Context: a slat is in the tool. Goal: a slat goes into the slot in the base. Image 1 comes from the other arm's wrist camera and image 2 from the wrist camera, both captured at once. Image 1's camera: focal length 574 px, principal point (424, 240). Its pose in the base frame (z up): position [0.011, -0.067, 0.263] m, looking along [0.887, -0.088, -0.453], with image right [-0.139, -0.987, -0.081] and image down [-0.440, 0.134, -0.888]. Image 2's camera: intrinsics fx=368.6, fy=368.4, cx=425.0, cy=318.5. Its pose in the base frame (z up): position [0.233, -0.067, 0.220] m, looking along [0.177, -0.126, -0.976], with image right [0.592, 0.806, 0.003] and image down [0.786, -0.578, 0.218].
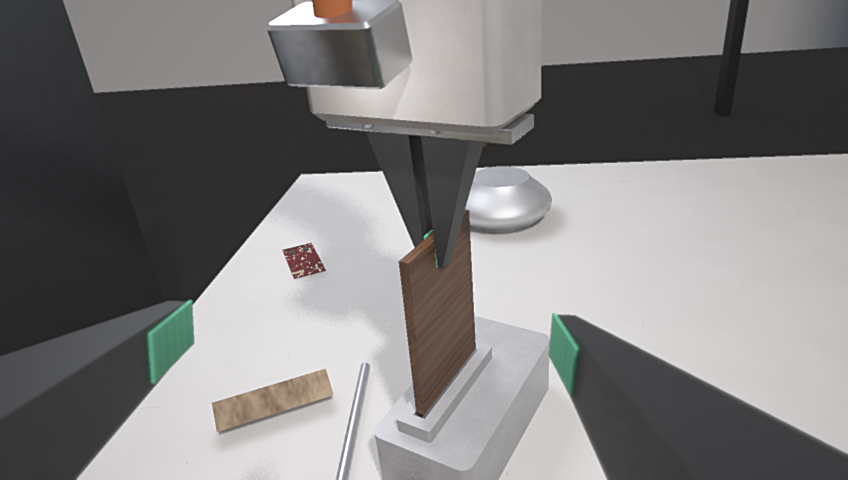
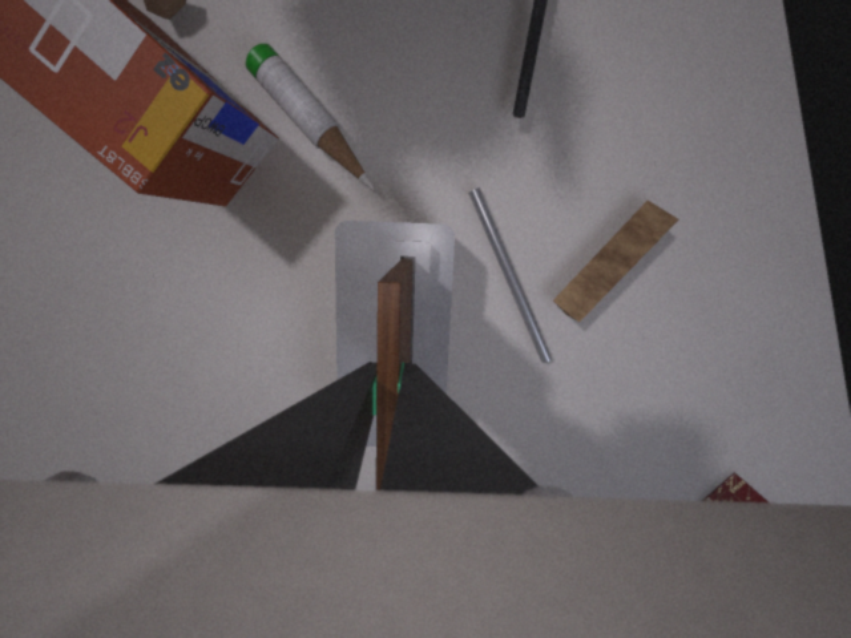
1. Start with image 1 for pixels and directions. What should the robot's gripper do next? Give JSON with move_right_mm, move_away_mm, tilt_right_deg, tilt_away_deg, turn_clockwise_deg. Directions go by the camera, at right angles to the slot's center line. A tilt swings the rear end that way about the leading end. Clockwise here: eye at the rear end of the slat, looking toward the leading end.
{"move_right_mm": -0.3, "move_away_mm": 0.0, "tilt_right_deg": 0, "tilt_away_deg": 0, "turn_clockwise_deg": 0}
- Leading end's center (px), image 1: (447, 378)
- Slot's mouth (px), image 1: (447, 379)
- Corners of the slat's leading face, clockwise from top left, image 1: (468, 345), (476, 348), (424, 415), (415, 412)
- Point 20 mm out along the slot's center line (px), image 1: (445, 351)
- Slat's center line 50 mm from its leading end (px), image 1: (442, 303)
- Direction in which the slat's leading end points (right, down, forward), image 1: [0.08, 0.89, 0.45]
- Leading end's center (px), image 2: (405, 323)
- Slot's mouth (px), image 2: (406, 322)
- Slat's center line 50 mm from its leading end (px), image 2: (398, 355)
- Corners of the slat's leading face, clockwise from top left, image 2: (401, 258), (412, 258), (409, 382), (398, 382)
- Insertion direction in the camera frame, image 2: [0.00, -0.22, 0.98]
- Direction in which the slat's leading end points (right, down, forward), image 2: [0.00, -0.22, 0.98]
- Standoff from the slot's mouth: 1 mm
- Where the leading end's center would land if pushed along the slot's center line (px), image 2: (405, 322)
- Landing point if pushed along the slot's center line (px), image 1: (448, 379)
